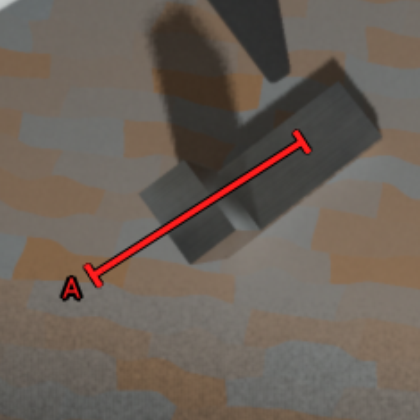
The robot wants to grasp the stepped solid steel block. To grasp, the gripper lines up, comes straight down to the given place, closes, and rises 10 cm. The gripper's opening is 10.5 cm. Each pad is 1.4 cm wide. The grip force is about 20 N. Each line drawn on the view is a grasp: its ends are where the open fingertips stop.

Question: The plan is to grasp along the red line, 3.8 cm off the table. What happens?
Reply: It's held firmly, and lifts cleanly.
